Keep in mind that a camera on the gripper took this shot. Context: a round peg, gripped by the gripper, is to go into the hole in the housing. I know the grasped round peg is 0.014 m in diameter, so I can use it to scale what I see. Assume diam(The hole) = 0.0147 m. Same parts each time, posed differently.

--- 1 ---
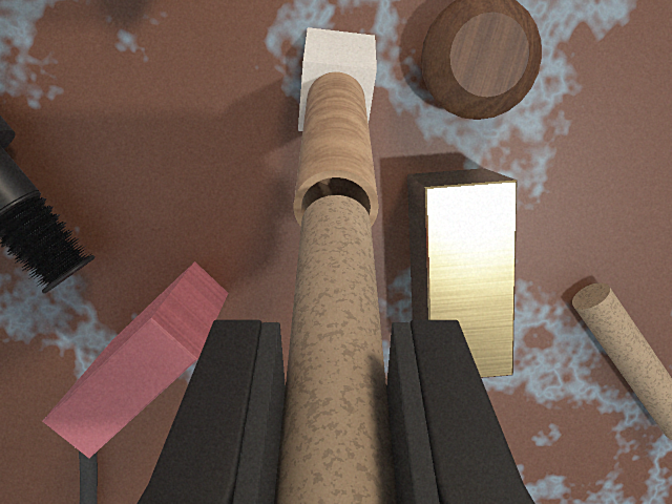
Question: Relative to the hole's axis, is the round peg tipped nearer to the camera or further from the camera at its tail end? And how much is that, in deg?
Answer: 0 degrees
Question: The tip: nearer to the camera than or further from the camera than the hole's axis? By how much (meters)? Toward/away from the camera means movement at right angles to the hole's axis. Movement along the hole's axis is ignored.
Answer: 0.0000 m
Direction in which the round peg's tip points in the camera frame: [0.00, -0.59, 0.81]
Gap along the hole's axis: 0.0067 m

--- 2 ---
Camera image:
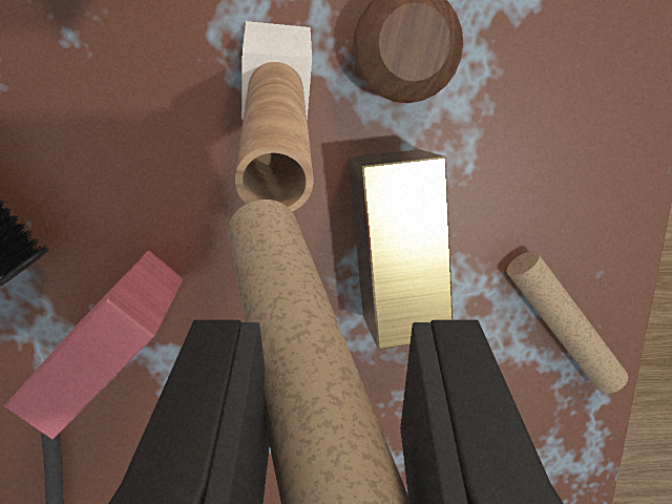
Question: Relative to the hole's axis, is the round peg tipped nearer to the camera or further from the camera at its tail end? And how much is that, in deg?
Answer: Nearer, 1 degree
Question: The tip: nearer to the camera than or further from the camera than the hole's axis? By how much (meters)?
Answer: 0.0000 m
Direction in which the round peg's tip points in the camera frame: [-0.27, -0.56, 0.78]
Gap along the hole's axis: 0.0205 m

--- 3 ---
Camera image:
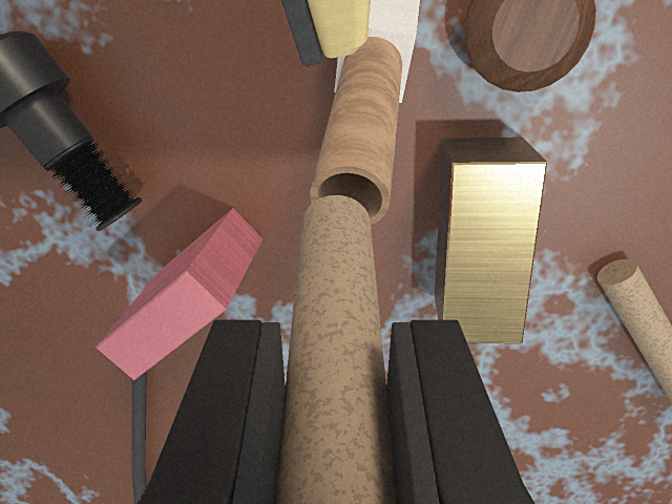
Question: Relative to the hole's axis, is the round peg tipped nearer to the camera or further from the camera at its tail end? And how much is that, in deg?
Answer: Nearer, 11 degrees
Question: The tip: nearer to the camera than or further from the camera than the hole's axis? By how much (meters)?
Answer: Nearer, 0.0039 m
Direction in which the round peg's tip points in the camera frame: [0.00, -0.59, 0.81]
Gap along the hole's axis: 0.0133 m

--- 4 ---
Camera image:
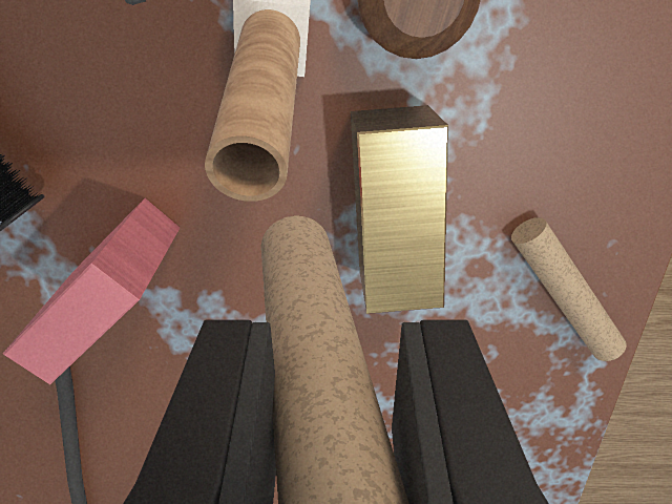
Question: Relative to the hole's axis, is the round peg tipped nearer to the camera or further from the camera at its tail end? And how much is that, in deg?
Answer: Nearer, 18 degrees
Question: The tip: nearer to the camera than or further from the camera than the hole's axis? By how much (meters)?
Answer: Further, 0.0037 m
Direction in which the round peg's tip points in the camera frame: [-0.15, -0.48, 0.86]
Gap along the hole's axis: 0.0177 m

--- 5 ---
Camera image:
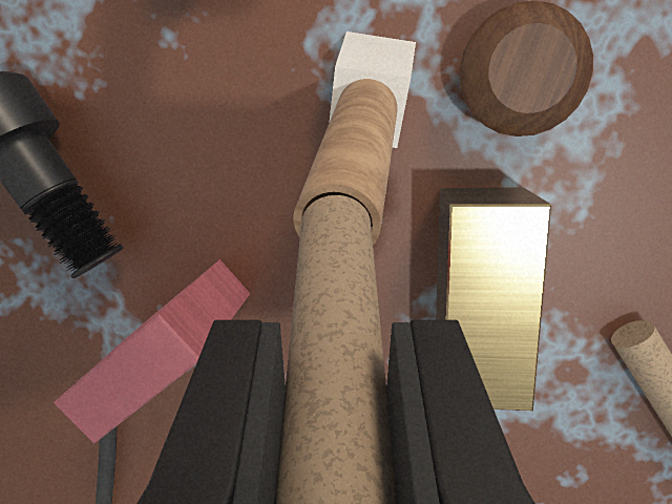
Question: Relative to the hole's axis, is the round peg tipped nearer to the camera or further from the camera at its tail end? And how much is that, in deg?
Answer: Nearer, 2 degrees
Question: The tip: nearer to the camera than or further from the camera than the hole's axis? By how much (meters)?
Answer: Nearer, 0.0003 m
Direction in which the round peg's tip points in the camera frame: [0.00, -0.59, 0.81]
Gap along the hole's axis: 0.0012 m

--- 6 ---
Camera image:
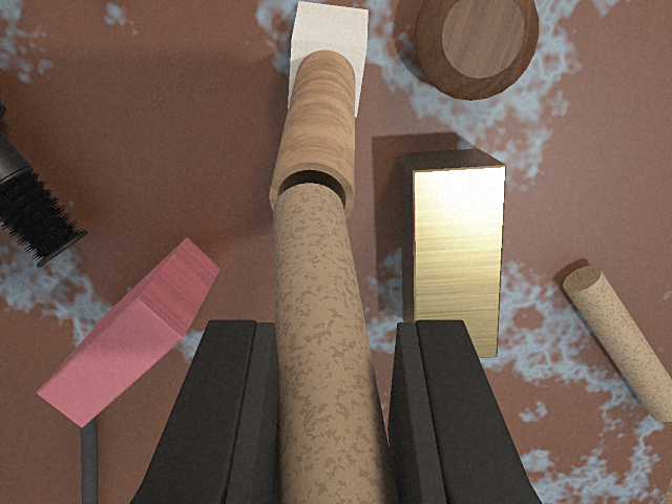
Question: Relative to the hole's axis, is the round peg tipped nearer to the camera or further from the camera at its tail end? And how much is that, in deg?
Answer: Nearer, 1 degree
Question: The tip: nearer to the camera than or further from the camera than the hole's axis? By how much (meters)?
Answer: Nearer, 0.0022 m
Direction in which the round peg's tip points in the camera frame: [-0.10, -0.64, 0.76]
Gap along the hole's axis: 0.0079 m

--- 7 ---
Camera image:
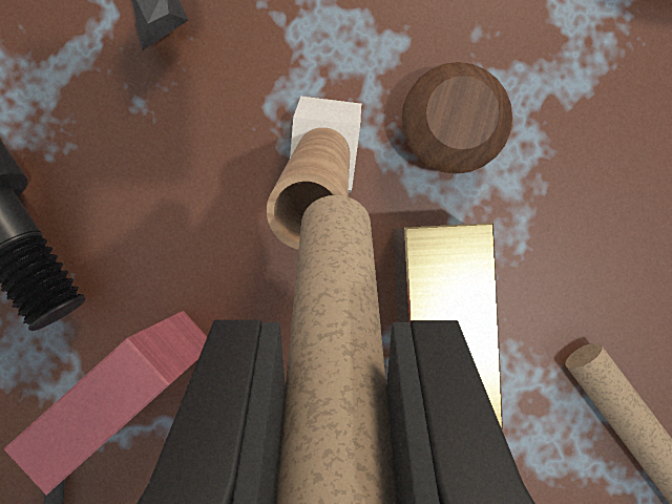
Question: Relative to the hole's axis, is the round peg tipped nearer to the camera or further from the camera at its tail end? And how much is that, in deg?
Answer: Further, 13 degrees
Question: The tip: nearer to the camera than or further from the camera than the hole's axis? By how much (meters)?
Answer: Nearer, 0.0026 m
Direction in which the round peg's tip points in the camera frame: [0.00, -0.59, 0.81]
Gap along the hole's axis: 0.0115 m
